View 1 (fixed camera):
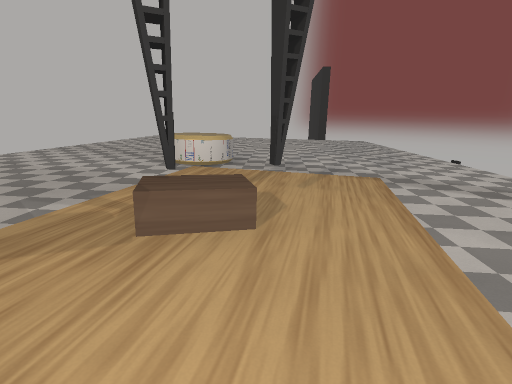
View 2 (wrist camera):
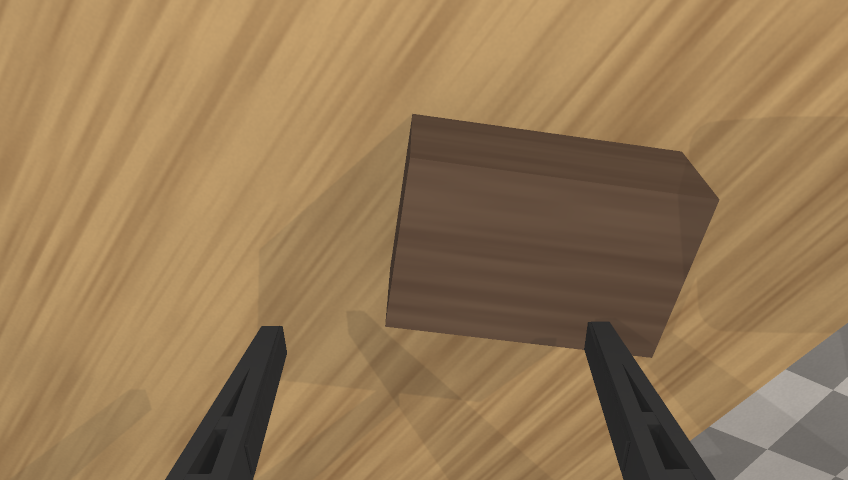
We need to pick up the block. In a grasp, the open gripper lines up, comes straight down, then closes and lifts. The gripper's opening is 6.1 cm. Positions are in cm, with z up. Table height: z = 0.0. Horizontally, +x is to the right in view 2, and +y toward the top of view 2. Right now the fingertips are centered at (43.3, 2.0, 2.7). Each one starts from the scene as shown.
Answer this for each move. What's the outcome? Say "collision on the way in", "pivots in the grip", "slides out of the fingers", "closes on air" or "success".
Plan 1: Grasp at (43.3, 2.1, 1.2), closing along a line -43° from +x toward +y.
slides out of the fingers
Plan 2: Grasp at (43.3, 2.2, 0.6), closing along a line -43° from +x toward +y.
slides out of the fingers
